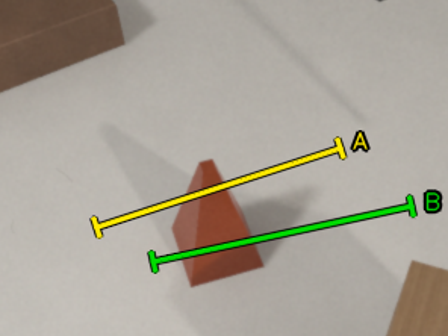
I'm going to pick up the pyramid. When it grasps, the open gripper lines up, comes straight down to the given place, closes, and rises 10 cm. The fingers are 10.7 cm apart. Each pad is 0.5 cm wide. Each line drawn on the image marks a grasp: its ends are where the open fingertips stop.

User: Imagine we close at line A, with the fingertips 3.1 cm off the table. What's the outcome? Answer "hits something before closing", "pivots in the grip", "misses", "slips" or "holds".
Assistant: holds
